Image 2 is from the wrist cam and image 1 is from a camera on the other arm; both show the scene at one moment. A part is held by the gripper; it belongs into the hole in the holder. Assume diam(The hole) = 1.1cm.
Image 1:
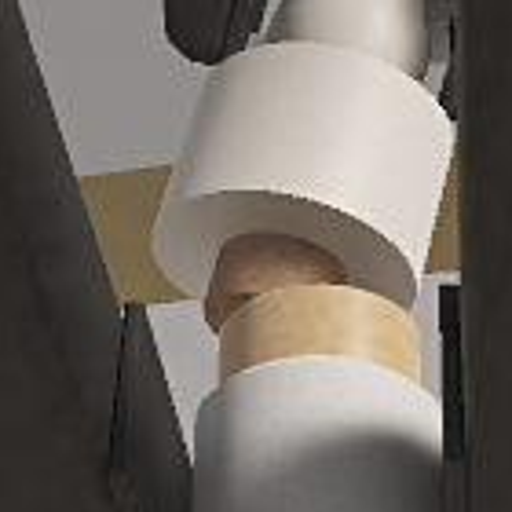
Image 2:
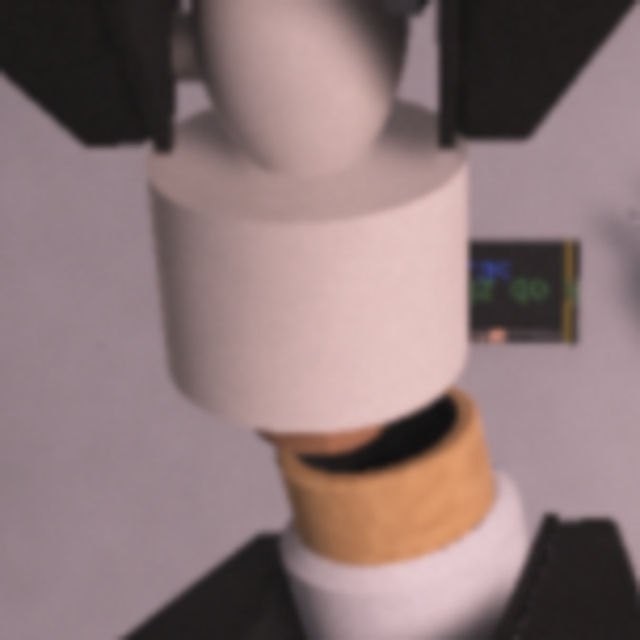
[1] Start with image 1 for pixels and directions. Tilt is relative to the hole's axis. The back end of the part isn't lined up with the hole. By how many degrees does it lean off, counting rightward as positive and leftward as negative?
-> +12°
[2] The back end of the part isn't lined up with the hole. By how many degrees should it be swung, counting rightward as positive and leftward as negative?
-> -12°
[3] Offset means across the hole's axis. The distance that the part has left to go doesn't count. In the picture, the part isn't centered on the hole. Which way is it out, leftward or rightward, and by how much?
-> Leftward, 4 mm
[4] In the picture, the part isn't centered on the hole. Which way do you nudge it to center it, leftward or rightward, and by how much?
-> Rightward, 4 mm
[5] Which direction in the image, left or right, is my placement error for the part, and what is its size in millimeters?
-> Left, 4 mm
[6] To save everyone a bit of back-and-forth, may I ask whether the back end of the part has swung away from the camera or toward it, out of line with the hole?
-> Toward
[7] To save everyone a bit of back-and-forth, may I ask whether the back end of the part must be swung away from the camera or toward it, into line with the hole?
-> Away
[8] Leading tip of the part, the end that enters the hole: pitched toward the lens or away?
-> Away
